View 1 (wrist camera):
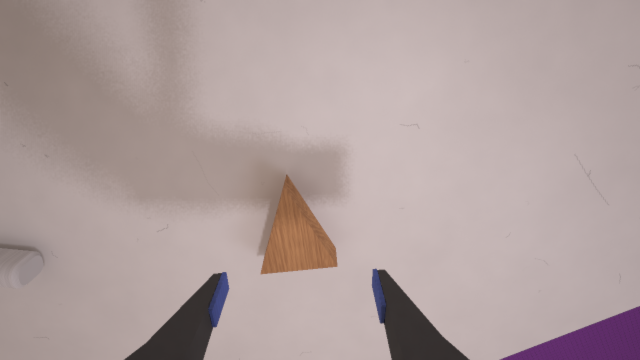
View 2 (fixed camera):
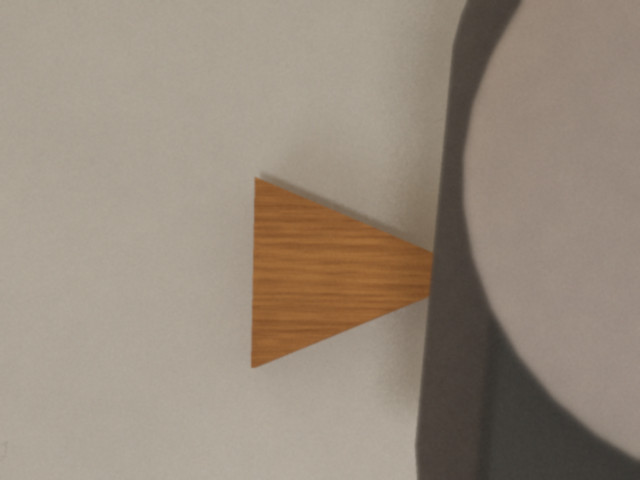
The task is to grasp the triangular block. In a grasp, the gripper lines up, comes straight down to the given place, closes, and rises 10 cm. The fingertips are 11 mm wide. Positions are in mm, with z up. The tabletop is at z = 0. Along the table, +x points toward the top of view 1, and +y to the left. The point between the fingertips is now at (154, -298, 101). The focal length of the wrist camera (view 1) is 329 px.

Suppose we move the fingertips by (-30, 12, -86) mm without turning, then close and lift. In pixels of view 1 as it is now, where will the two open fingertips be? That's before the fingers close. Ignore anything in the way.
(244, 231) and (336, 229)

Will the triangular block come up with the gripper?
Yes

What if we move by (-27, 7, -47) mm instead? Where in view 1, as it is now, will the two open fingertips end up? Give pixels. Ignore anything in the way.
(240, 262) and (347, 260)

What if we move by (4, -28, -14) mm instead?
(287, 253) and (422, 250)
